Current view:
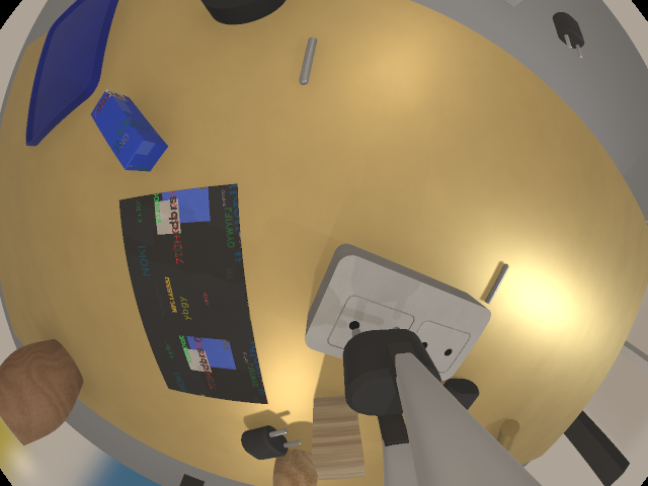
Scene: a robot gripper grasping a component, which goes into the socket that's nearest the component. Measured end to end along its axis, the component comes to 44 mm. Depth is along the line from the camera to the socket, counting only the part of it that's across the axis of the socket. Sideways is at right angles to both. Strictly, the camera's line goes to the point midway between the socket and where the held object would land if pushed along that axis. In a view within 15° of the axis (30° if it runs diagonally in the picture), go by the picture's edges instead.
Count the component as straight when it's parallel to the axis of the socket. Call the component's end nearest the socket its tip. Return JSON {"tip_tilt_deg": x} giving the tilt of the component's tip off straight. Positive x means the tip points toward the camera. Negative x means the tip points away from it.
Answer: {"tip_tilt_deg": -2}

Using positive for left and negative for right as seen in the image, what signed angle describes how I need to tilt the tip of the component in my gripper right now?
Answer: 2°

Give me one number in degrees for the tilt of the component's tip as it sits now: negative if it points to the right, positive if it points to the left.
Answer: -2°

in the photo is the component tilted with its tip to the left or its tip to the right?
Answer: right

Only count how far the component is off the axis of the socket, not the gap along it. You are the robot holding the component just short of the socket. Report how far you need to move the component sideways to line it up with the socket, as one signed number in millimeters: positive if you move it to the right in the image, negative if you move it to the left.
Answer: -2.1 mm

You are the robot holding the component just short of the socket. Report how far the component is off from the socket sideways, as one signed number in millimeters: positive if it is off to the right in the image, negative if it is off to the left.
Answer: +2.1 mm

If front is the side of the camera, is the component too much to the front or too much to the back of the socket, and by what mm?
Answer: Too much to the front, 1.8 mm.

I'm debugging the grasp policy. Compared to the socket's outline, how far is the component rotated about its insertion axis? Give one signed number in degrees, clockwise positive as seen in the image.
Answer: -23°
